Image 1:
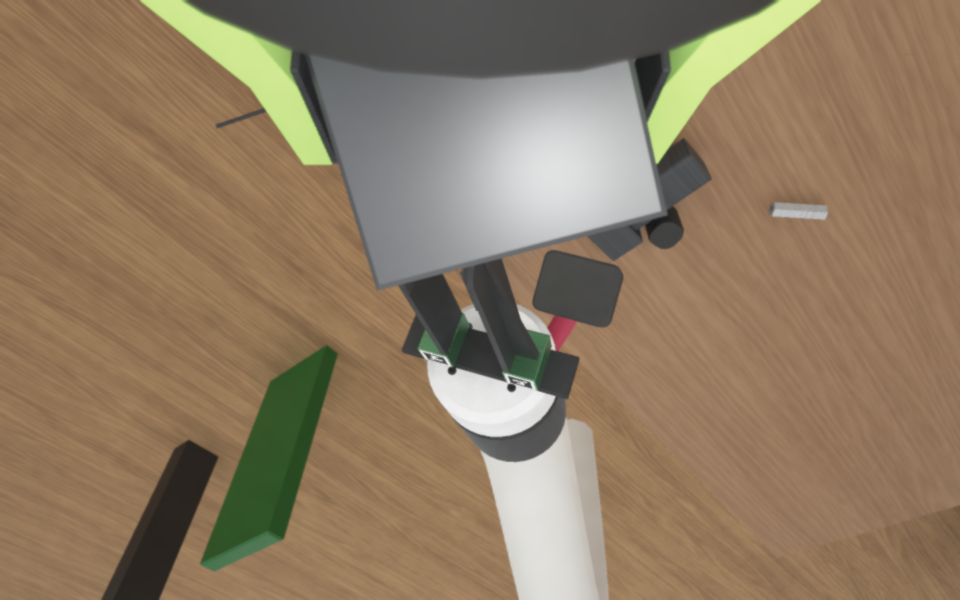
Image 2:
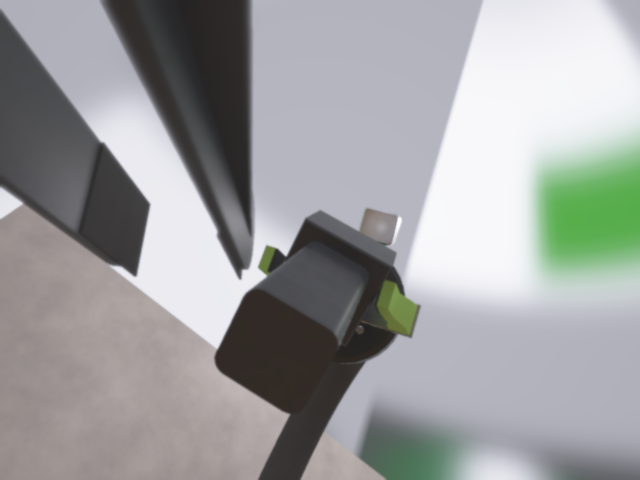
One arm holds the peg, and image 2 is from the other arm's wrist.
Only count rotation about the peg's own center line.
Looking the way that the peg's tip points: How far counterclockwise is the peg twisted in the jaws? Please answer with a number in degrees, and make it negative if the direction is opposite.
15
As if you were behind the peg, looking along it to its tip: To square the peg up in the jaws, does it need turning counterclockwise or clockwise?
clockwise
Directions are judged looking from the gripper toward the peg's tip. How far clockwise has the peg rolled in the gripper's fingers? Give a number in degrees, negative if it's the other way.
-15
